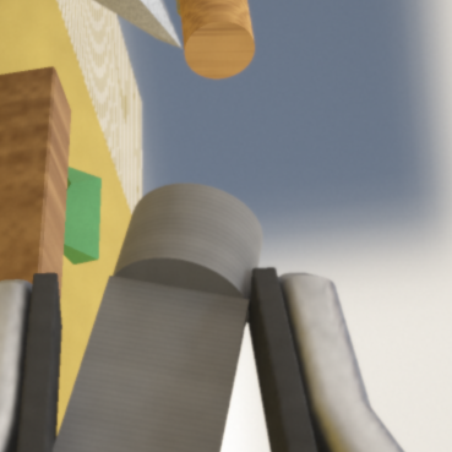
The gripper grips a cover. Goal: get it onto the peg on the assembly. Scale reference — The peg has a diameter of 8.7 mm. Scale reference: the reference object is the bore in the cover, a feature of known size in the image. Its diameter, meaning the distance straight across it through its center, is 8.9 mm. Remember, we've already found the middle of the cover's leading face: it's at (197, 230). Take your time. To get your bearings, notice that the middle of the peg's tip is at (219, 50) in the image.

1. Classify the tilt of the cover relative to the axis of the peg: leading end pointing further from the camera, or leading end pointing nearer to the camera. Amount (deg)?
Further, 3°
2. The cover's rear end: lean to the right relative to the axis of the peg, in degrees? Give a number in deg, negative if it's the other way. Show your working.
Leading end at (197, 230)
20 mm back along its center line: (157, 383)
If it were straight, that would be at (211, 390)
The difference has a component of 52.6 px to the left
At about 10.69 px/mm, that's 52.6 / 10.69 = 4.9 mm
Its rear end leans asin(4.9 / 20) = 14° that way, so its leading end points to the right
Answer: -14
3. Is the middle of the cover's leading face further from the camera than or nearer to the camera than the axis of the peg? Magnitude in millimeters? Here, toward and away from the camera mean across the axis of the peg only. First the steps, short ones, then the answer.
Leading end at (197, 230), peg at (219, 50)
Gap along the axis ≈ 26.9 mm
Pushed straight on, it lands at (182, 68)
Its miss has a component of 12.5 px further from the camera
Scale that way ≈ 6.5 px/mm
Offset = 12.5 / 6.5 = 1.9 mm
Answer: Further, 1.9 mm
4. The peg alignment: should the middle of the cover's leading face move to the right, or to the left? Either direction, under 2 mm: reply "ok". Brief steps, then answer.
Leading end at (197, 230), peg at (219, 50)
Gap along the axis ≈ 26.9 mm
Pushed straight on, it lands at (182, 68)
Its miss has a component of 39.0 px to the left
Scale that way ≈ 8.11 px/mm
Offset = 39.0 / 8.11 = 4.8 mm
Answer: Right
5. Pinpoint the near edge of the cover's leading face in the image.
(191, 181)
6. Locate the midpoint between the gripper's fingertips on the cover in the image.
(155, 296)
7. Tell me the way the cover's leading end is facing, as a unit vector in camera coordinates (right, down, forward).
[0.21, -0.76, 0.62]
